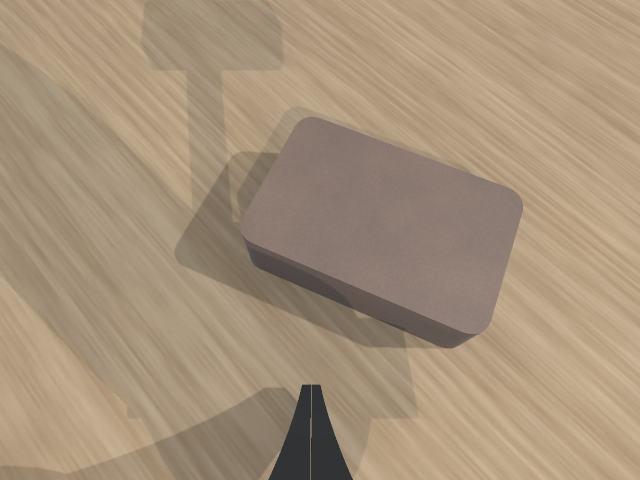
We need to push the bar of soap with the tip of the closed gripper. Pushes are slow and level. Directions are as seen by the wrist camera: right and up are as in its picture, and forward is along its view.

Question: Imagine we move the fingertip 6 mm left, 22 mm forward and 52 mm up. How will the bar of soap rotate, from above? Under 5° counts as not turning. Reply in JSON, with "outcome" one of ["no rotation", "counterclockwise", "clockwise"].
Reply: {"outcome": "clockwise"}

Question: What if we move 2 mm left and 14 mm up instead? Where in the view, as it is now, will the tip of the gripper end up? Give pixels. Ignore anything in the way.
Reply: (303, 356)
